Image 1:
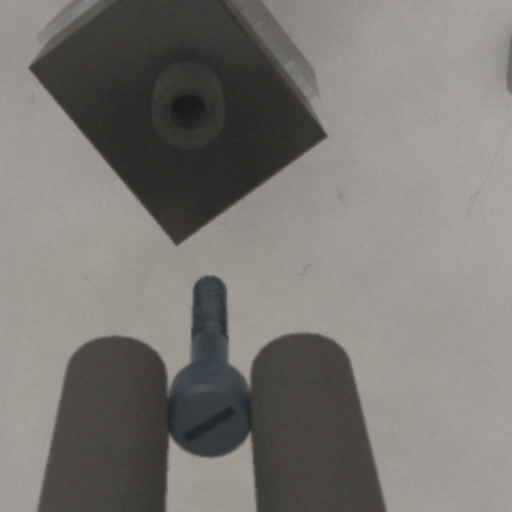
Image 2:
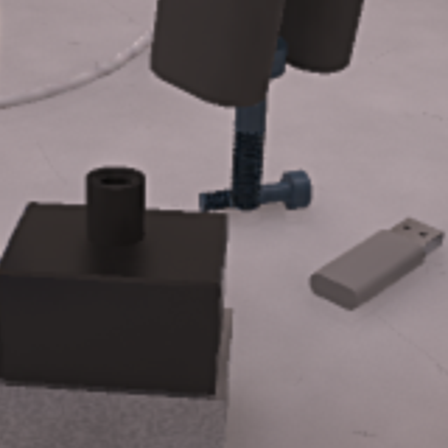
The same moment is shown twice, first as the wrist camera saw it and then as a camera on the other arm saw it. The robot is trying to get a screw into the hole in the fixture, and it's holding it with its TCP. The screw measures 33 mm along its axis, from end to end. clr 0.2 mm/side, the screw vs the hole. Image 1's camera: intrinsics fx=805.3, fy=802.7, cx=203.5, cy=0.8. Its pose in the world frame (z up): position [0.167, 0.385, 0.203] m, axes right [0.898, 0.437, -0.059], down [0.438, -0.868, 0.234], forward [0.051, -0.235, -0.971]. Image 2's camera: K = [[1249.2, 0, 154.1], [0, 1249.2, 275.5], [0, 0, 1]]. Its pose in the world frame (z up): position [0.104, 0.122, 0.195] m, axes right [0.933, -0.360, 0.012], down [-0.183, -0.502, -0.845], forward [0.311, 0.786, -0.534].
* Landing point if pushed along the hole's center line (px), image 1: (209,283)
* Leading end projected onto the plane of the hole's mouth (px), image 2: (244,215)
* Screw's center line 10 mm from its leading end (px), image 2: (248,156)
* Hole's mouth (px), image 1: (188,114)
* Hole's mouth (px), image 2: (115,177)
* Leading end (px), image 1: (209,289)
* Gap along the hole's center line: 2.1 mm
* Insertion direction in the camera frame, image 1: [-0.03, -0.17, 0.99]

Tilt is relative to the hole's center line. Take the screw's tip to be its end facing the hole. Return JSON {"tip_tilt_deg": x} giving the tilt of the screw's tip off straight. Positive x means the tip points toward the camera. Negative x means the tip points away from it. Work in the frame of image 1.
{"tip_tilt_deg": 1.7}
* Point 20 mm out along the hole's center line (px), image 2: (116,82)
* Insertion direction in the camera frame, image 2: [-0.02, 0.90, 0.44]
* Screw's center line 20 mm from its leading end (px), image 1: (209,364)
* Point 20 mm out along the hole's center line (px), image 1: (190,156)
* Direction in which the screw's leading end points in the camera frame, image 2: [-0.02, 0.88, 0.48]
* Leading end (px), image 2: (245,205)

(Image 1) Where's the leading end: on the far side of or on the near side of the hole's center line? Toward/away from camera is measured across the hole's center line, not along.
Far side

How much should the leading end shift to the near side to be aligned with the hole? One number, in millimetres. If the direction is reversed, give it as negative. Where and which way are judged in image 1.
31.2
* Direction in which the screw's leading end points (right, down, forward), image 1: [0.01, -0.20, 0.98]
